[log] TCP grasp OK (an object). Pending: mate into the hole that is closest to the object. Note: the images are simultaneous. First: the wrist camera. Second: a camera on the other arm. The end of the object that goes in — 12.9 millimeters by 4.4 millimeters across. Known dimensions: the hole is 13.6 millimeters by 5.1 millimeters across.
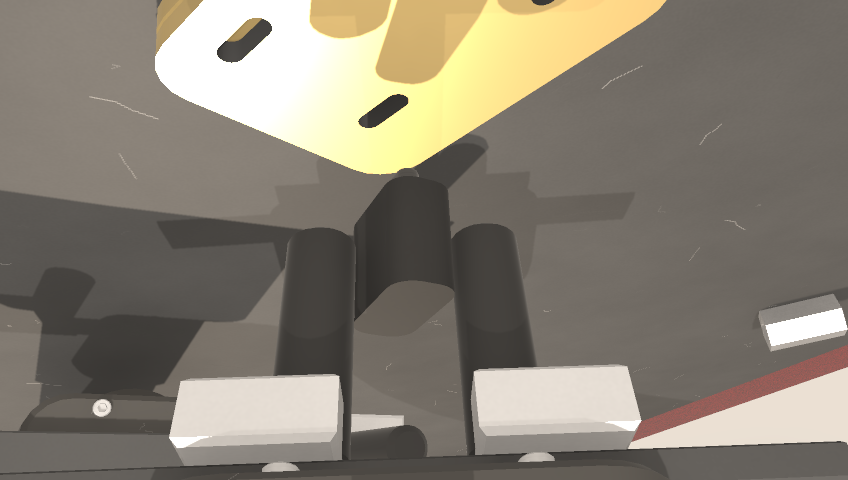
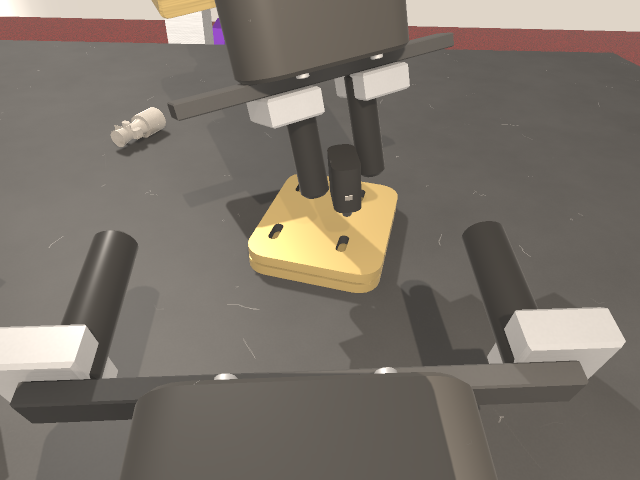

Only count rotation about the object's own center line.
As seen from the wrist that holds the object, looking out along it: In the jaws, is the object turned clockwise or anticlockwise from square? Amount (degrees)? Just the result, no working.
25° clockwise

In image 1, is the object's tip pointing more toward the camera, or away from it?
Away

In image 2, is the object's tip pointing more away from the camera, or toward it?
Away
